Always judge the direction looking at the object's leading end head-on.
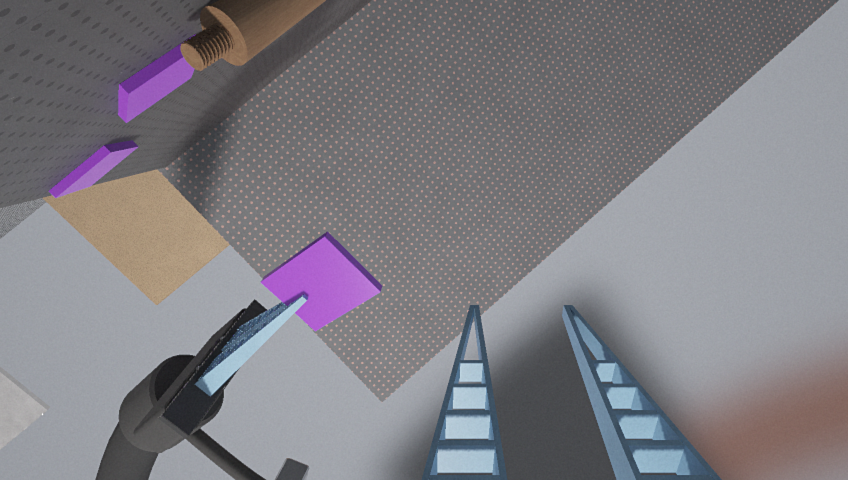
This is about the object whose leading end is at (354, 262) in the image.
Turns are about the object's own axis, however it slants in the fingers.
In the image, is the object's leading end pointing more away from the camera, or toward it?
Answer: Toward
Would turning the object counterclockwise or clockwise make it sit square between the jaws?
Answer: Clockwise
